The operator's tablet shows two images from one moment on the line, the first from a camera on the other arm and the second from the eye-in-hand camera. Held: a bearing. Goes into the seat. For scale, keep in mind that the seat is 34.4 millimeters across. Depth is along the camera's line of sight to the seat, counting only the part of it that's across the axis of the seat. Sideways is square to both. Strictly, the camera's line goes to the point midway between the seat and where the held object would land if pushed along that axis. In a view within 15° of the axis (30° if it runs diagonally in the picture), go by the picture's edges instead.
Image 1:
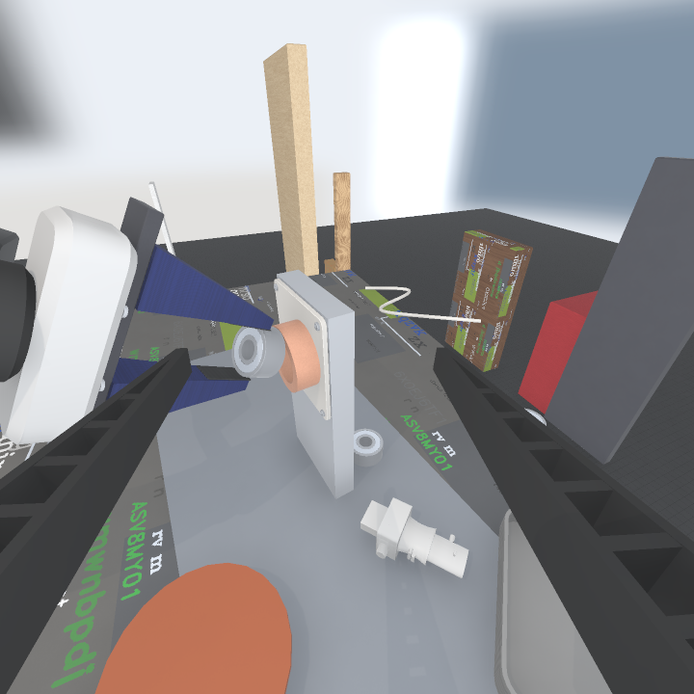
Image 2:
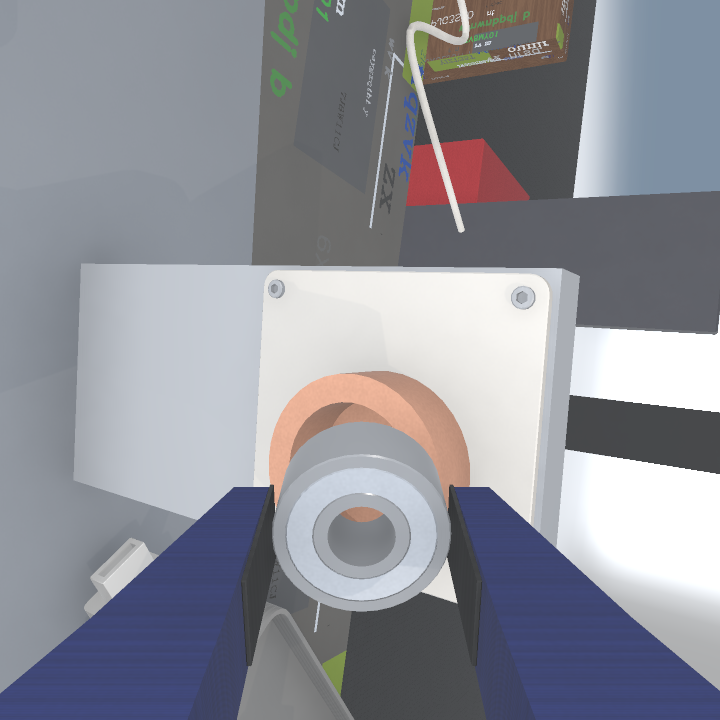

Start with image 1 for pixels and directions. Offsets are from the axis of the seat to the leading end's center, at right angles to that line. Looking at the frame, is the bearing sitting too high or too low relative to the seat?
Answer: Too high
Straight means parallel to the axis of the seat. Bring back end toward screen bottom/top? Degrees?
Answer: Toward screen bottom, 18°
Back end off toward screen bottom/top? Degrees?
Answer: Toward screen top, 18°
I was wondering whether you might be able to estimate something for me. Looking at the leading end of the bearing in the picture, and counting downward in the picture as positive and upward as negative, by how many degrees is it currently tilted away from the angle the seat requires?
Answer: +18°
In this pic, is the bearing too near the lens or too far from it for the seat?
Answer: Too near
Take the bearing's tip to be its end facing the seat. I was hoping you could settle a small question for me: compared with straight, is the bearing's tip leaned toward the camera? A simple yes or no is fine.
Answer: No
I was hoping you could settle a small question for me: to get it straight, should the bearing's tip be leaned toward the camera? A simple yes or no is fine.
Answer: Yes
